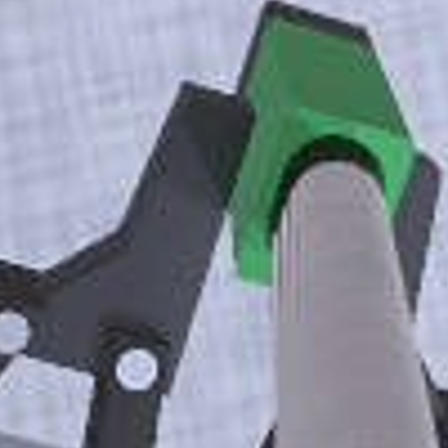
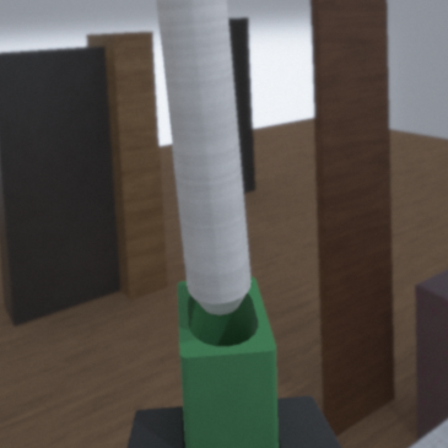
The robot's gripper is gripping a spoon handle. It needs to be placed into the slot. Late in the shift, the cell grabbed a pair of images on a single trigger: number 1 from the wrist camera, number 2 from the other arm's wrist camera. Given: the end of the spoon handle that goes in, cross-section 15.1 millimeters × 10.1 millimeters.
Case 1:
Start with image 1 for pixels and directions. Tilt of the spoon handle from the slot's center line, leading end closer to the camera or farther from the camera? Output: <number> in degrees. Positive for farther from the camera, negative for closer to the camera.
1

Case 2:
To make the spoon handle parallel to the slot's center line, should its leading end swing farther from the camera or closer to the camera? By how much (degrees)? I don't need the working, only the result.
1° closer

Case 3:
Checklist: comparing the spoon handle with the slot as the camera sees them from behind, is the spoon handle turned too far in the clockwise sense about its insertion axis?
Yes

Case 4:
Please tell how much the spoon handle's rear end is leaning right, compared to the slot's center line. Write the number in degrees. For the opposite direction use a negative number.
-2

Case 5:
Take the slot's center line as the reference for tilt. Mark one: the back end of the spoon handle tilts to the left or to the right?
left

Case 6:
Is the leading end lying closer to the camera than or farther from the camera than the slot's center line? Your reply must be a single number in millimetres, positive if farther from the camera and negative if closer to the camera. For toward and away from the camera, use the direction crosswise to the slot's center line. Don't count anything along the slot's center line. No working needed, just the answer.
0.0

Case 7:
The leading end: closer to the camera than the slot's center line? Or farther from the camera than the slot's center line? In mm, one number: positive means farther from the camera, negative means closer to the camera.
0.0
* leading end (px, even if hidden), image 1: [326, 220]
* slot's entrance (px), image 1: [325, 209]
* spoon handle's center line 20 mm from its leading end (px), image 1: [335, 294]
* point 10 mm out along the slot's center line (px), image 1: [334, 244]
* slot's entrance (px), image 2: [221, 312]
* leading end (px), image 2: [220, 296]
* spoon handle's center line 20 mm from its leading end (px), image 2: [209, 182]
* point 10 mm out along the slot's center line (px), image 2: [219, 256]
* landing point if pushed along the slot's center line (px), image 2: [220, 312]
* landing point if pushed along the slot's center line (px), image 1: [324, 209]

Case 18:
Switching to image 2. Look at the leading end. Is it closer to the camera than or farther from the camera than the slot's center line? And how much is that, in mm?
0.2 mm closer
